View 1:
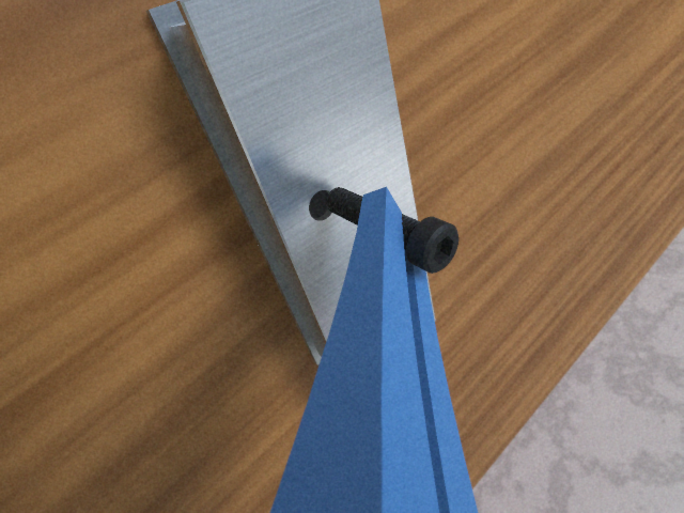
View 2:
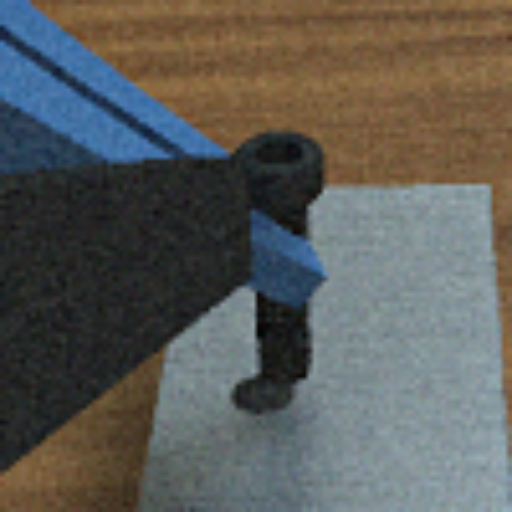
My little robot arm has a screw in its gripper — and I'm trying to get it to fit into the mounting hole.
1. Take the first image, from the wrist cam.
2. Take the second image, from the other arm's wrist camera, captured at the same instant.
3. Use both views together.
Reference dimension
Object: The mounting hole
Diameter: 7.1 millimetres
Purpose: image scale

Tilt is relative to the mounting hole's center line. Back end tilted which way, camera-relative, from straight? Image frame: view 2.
Toward the camera.
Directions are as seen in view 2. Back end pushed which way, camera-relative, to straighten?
Away from the camera.
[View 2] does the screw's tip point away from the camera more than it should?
yes
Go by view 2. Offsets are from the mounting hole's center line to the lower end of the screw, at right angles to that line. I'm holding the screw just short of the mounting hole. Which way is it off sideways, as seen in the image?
Right.
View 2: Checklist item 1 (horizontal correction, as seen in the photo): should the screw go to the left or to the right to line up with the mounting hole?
Left
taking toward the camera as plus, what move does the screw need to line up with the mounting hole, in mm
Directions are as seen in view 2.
+1 mm
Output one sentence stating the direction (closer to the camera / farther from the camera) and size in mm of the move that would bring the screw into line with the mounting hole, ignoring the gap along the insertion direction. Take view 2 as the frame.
Move it 1 mm closer to the camera.
